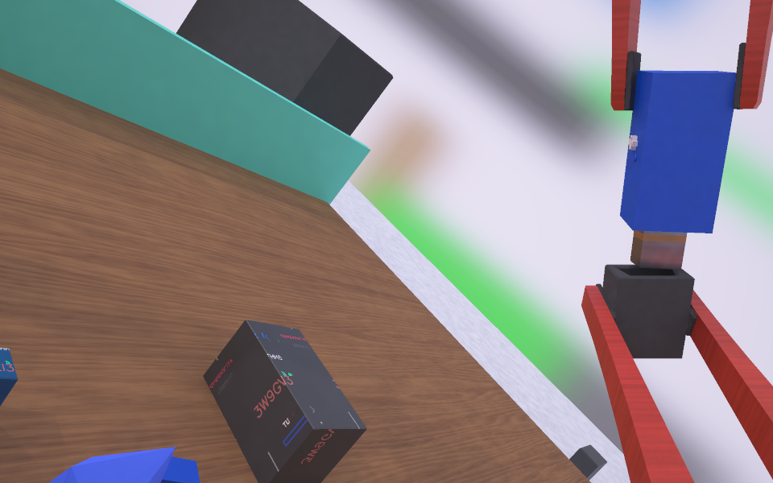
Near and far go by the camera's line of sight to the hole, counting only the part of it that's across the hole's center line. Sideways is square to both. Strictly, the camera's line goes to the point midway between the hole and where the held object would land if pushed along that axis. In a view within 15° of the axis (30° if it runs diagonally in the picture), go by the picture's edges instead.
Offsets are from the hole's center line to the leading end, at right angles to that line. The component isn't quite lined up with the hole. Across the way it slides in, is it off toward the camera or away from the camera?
away
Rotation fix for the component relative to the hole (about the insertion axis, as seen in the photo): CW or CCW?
CCW
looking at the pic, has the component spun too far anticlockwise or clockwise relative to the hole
clockwise
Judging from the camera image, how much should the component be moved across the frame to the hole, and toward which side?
2.0 mm toward the left
